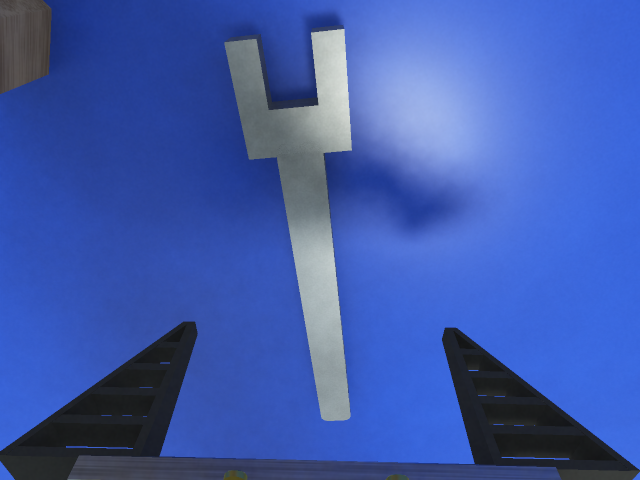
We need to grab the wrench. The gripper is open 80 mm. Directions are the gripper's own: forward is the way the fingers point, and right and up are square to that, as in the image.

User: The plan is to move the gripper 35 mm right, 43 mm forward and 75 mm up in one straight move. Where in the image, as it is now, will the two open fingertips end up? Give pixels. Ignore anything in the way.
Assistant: [311, 55] and [571, 60]

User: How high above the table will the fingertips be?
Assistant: -3 mm

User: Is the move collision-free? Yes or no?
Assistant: No

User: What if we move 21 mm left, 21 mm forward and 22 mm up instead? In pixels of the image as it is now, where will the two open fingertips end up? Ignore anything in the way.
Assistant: [139, 232] and [377, 238]

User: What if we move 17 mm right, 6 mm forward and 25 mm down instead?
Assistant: [255, 365] and [472, 370]
